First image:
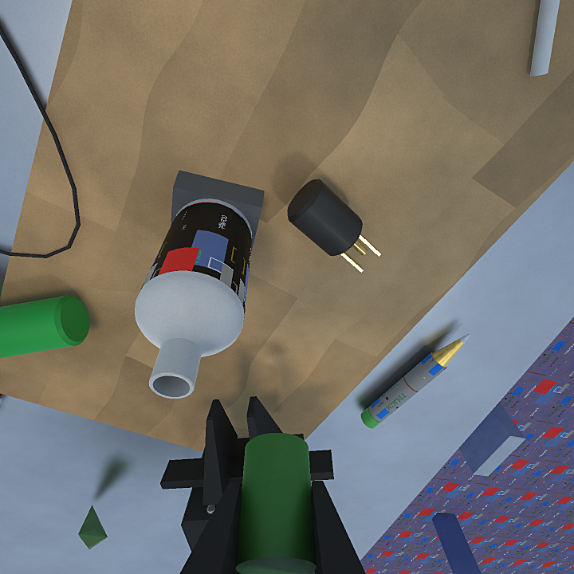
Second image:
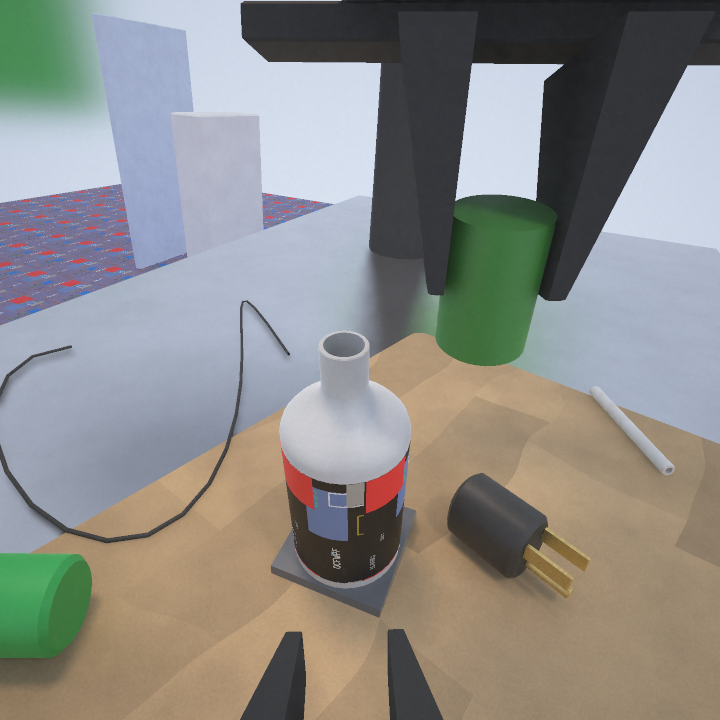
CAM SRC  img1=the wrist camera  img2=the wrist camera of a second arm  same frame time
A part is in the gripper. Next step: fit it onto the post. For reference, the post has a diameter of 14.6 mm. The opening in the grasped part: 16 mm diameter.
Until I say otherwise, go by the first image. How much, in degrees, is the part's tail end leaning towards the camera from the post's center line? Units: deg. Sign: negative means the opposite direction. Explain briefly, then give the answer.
If it were straight, the part would be seen about 65° from end-on
It's seen about 64° from end-on
Its tail end leans 65 - 64 = 1° closer to the camera, so its leading end points farther from the camera
So: 1
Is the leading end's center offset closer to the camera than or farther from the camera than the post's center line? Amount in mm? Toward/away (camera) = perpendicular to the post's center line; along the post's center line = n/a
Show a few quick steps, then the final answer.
The first image: leading end at [276, 448], post at [171, 386]
The second image: leading end at [479, 340], post at [344, 344]
Let g be the gap along the axis, d the offset away from the first image's camera, and s the offset to the right in the first image
s ≈ 36.5 mm
In the first image it looks 12.8 mm out along the axis: 0.84 g + 0.54 d - 0.1 s = 12.8
In the second image it looks 0.5 mm out along the axis: 0.81 g - 0.55 d - 0.19 s = 0.5
Solving: g = 14.5 mm, d = 7.9 mm
So: farther, 7.9 mm
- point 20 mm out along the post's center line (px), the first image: [155, 447]
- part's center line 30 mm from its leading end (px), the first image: [276, 564]
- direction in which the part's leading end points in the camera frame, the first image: [-0.02, -0.63, 0.78]
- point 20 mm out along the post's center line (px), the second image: [343, 281]
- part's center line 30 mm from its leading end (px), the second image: [501, 215]
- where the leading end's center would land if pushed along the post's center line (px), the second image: [469, 386]
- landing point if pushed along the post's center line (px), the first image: [276, 407]
